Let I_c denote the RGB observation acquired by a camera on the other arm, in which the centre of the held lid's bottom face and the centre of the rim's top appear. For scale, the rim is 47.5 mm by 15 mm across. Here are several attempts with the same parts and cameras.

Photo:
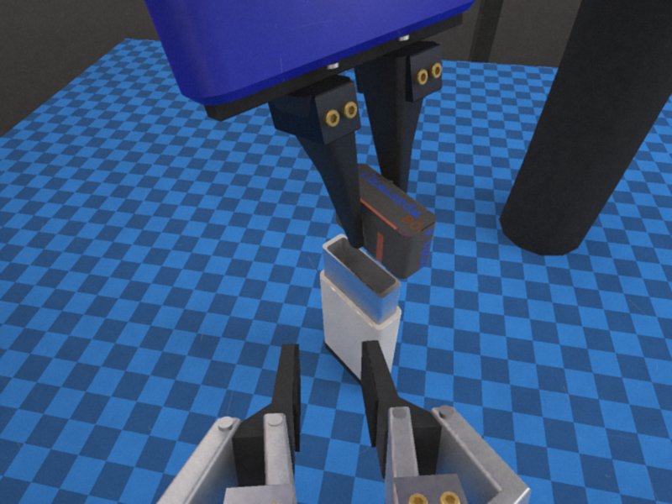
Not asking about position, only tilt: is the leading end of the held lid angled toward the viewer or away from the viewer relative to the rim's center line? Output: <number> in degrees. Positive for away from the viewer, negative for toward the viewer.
1

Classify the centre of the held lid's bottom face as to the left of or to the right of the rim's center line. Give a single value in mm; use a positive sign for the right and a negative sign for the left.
9.1

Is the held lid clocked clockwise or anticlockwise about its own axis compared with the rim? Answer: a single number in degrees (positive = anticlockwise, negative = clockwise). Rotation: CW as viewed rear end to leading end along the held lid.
-3

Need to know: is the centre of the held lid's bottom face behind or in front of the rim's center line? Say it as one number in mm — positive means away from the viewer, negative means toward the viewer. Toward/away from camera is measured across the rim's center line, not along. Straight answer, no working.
0.9
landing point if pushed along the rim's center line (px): (377, 263)
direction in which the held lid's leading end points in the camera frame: [0.02, 0.65, 0.76]

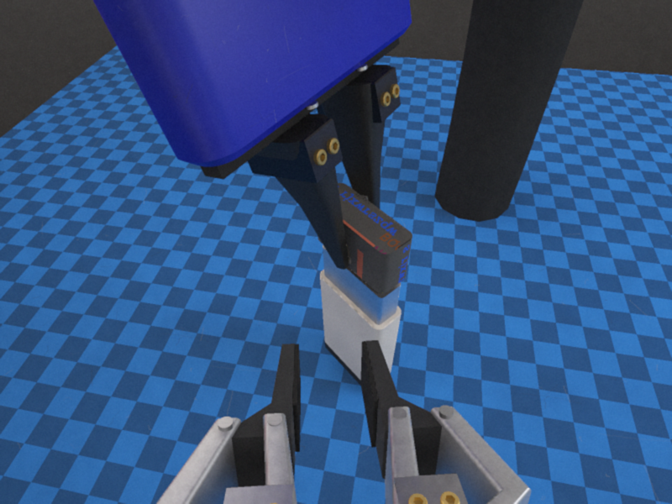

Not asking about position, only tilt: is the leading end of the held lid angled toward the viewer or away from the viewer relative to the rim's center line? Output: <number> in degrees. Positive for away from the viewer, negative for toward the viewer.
0

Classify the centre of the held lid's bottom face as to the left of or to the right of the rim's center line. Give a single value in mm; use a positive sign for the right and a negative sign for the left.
-0.3

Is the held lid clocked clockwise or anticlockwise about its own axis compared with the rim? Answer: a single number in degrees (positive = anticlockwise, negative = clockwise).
0

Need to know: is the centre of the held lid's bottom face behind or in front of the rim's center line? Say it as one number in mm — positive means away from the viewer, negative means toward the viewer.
0.3
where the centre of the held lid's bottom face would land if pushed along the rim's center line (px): (359, 263)
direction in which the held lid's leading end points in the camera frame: [0.01, 0.66, 0.75]

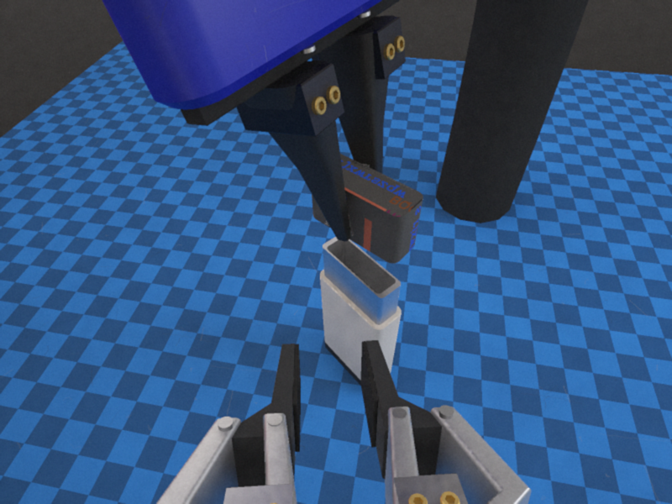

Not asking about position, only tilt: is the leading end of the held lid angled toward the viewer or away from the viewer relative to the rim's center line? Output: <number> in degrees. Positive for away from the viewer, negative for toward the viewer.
-1

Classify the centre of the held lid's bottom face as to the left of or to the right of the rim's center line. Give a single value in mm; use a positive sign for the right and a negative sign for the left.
0.3

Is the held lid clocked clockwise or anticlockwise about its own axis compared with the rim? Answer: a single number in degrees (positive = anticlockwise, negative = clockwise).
9

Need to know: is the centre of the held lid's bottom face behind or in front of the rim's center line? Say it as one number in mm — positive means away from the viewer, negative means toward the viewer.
0.3
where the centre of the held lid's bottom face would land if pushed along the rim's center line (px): (360, 263)
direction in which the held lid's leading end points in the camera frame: [0.01, 0.67, 0.74]

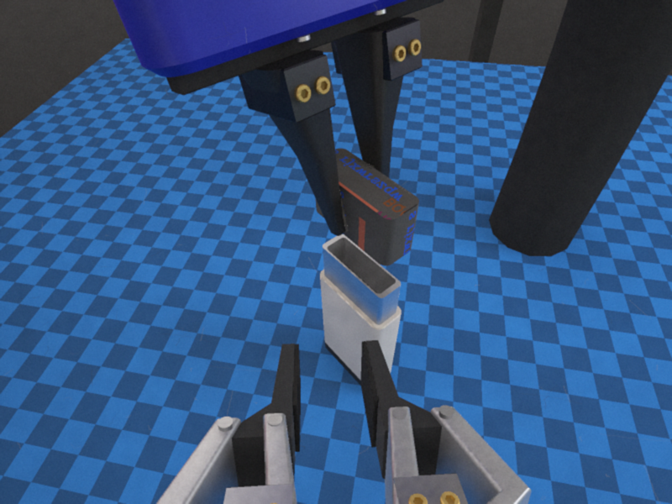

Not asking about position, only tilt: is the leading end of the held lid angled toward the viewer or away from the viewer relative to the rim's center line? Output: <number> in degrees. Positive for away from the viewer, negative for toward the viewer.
0

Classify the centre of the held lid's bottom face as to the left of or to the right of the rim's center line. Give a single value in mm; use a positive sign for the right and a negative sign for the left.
0.0

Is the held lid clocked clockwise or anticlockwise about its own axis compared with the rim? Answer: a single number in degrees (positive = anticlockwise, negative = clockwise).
0

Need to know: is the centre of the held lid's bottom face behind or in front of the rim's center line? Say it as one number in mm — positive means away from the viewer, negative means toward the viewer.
0.0
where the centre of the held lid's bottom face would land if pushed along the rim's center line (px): (360, 263)
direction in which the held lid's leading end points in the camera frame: [0.01, 0.66, 0.75]
